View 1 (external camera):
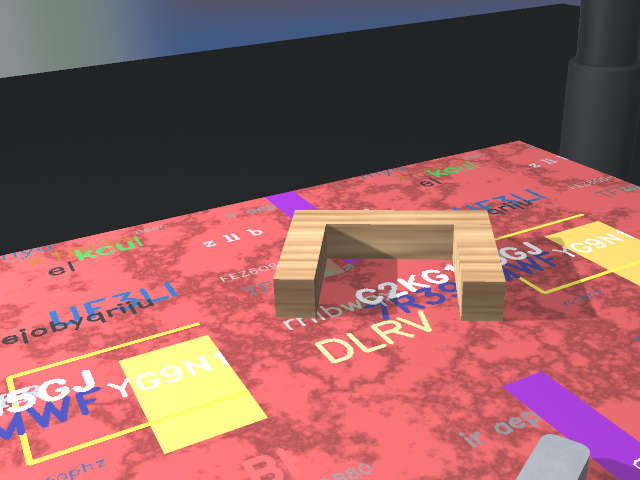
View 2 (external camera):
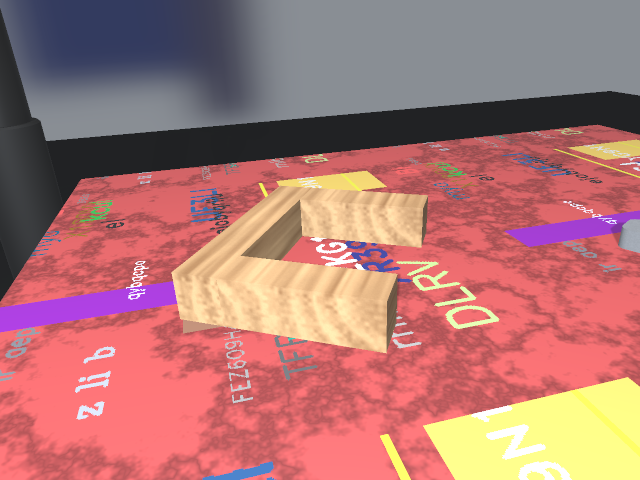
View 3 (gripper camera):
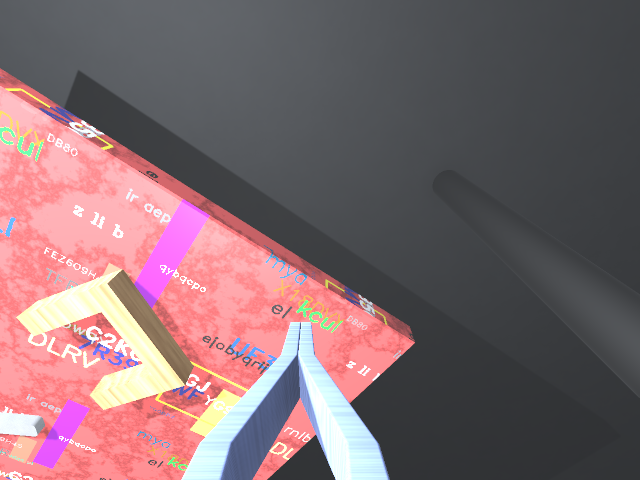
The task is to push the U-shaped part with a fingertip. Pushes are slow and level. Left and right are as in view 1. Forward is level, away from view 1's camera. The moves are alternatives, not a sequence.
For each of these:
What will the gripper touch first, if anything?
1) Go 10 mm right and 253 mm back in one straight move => Nothing
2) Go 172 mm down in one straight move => The table
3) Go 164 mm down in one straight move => The table
